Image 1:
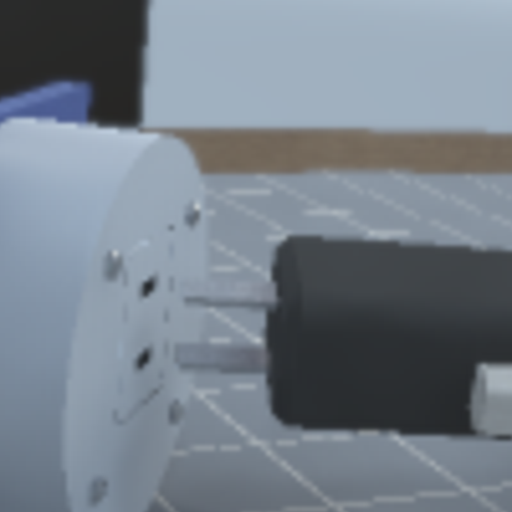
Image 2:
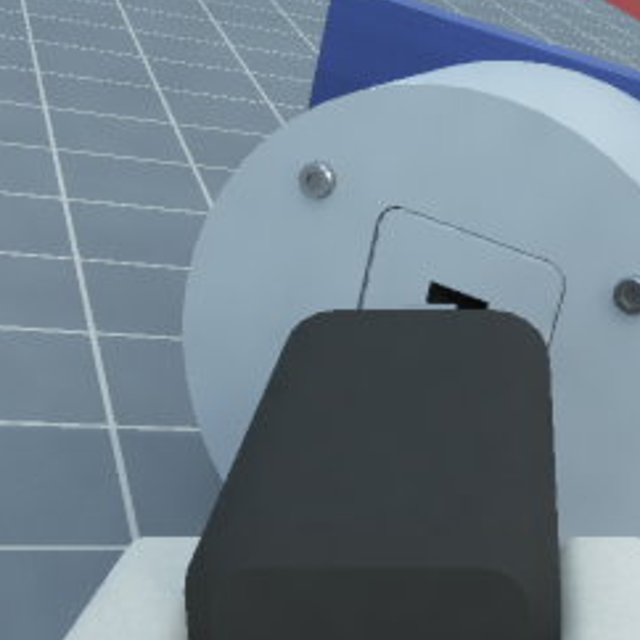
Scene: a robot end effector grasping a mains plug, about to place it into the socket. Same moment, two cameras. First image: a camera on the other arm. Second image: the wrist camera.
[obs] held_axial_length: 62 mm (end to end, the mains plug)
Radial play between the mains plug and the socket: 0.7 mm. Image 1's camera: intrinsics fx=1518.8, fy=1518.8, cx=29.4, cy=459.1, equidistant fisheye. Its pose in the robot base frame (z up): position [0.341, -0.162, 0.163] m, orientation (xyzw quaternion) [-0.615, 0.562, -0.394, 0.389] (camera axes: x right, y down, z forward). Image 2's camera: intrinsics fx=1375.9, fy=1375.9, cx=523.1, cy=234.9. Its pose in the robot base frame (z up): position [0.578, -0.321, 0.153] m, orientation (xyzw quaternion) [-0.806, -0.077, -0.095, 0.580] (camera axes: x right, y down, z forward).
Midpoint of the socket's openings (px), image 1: (146, 323)
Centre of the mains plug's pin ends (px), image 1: (179, 324)
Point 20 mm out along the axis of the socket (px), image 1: (261, 343)
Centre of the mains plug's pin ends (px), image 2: (429, 360)
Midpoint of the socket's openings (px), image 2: (444, 351)
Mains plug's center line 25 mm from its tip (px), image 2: (412, 461)
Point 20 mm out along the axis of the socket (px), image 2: (369, 406)
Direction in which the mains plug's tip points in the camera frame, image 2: [0.00, -0.31, 0.95]
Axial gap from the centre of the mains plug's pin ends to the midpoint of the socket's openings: 5.7 mm
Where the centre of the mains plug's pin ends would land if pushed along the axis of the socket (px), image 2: (448, 346)
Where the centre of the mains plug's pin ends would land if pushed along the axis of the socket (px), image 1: (147, 318)
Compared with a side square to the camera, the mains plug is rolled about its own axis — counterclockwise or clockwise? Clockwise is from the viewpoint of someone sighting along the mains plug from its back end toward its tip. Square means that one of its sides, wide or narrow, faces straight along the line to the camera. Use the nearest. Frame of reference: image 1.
Counterclockwise
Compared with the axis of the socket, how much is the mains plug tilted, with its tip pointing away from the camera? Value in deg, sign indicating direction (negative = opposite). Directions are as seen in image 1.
-19.4
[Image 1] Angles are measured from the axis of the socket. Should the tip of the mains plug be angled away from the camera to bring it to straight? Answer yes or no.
yes
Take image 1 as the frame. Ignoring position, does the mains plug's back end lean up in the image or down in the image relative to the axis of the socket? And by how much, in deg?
7.0° up
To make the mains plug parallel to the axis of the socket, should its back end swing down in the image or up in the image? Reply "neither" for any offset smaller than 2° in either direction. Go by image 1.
Down
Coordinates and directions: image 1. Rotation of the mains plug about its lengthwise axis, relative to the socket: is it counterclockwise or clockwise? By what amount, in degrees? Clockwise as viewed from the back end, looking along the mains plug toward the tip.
14.2° counterclockwise
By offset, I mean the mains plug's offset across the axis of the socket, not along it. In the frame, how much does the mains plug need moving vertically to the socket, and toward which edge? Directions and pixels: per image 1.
0.8 mm, toward the bottom edge
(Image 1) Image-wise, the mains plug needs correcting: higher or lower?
Lower
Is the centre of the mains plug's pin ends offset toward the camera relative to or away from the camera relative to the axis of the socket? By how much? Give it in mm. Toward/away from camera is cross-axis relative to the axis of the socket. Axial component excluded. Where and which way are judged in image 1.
0.1 mm away
